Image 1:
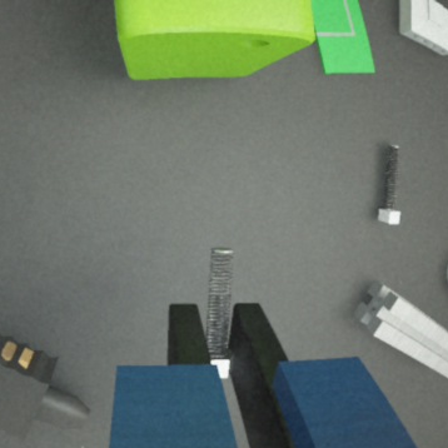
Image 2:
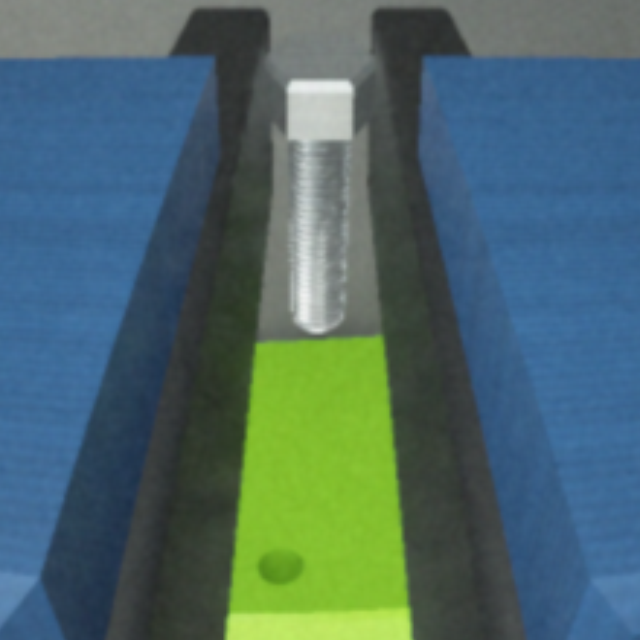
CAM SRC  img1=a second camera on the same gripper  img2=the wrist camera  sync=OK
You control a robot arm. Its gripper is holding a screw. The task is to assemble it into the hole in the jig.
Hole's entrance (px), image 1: (253, 43)
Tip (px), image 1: (222, 248)
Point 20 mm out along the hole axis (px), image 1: (259, 128)
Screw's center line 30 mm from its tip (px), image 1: (214, 361)
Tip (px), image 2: (317, 312)
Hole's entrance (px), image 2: (280, 566)
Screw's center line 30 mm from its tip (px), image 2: (320, 85)
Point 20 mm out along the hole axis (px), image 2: (264, 485)
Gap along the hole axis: 48.7 mm
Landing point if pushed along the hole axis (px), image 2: (342, 556)
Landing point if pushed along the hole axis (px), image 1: (211, 43)

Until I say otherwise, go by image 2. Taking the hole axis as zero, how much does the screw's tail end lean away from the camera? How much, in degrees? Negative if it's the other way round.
-10

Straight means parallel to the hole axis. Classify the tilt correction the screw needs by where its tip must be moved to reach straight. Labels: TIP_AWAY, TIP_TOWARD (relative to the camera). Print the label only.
TIP_TOWARD

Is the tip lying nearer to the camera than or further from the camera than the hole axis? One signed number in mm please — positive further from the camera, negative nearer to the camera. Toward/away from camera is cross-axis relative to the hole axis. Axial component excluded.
0.2

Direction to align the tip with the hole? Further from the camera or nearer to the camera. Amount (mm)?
Nearer, 0.2 mm

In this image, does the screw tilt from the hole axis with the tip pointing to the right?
No

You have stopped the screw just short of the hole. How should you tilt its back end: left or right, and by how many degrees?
Left, 3°

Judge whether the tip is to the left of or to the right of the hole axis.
Right

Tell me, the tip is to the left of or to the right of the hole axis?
Right
